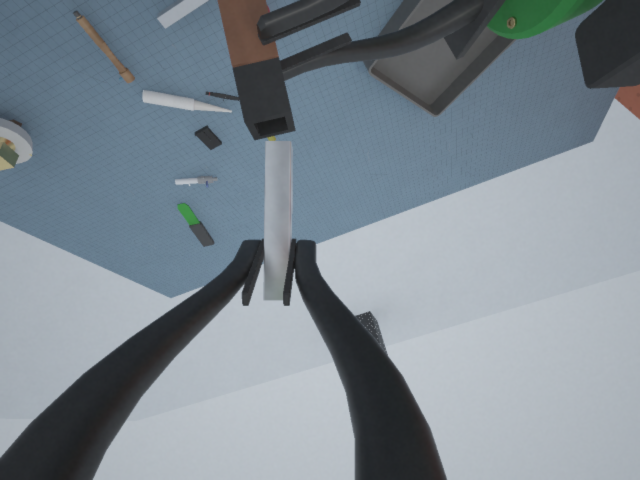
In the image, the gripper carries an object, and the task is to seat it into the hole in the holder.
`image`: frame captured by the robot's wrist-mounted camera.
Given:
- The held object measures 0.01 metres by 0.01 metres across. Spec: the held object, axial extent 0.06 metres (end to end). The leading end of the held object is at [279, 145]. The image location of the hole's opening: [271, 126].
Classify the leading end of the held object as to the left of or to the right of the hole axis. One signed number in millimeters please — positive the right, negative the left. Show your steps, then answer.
Tip at [279, 145], hole at [271, 126]
Gap along the axis ≈ 6.5 mm
Pushed straight in, it lands at [275, 130]
Its miss has a component of 3.4 px to the right
Scale that way ≈ 2.56 px/mm
Offset = 3.4 / 2.56 = 1.3 mm
Answer: 1.3

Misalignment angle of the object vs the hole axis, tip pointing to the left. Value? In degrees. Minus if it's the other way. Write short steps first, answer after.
Tip at [279, 145]
50 mm back along its center line: [278, 272]
If it were straight, that would be at [307, 269]
The difference has a component of 29.7 px to the left
At about 2.61 px/mm, that's 29.7 / 2.61 = 11.4 mm
Its rear end leans asin(11.4 / 50) = 13° that way, so its tip points to the right
Answer: -13

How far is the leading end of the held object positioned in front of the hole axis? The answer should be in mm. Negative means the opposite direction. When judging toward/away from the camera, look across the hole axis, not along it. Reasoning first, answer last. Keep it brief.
Tip at [279, 145], hole at [271, 126]
Gap along the axis ≈ 6.5 mm
Pushed straight in, it lands at [275, 130]
Its miss has a component of 4.1 px away from the viewer
Scale that way ≈ 1.12 px/mm
Offset = 4.1 / 1.12 = 3.7 mm
Answer: -3.7

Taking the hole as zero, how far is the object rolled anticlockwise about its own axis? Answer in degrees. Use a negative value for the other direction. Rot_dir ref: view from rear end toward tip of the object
-2

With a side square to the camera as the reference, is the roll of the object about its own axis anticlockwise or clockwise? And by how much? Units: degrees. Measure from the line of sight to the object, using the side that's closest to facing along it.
6° anticlockwise

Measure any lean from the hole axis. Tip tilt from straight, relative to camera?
2° toward the camera.

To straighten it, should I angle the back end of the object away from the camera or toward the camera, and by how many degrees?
Toward the camera, 2 degrees

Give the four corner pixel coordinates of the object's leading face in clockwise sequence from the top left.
[264, 140], [291, 141], [292, 149], [268, 149]

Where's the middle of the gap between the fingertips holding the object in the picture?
[279, 243]

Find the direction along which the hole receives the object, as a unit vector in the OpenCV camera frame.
[-0.23, -0.97, 0.08]

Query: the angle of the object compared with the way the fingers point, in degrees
64

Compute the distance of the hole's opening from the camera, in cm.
13.6 cm

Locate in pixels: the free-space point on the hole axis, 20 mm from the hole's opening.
[282, 176]

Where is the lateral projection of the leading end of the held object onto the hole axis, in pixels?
[275, 142]
